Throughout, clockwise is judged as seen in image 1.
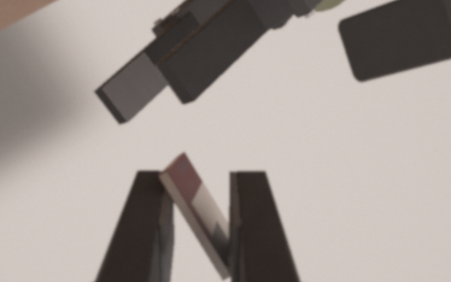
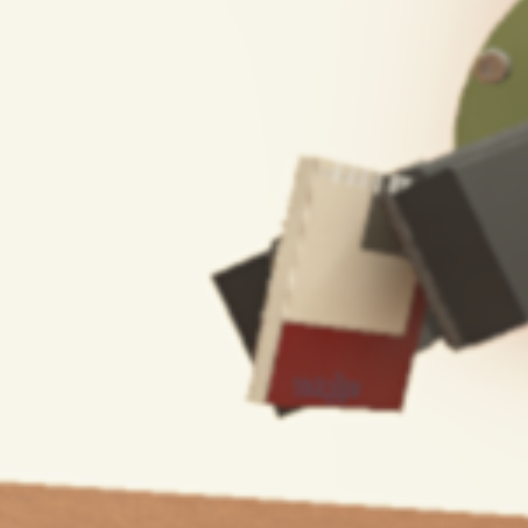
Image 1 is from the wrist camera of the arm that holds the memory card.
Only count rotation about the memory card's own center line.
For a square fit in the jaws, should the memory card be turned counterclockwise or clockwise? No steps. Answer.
Clockwise
